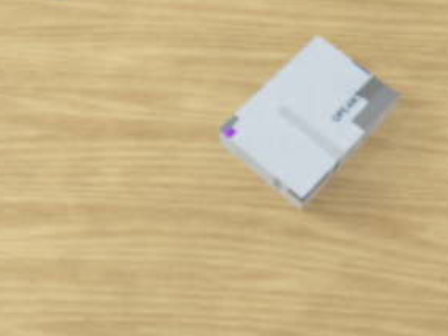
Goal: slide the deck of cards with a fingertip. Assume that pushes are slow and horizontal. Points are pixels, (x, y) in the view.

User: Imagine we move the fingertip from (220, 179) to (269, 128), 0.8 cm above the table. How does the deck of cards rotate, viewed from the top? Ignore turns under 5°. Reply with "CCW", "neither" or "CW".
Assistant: CW
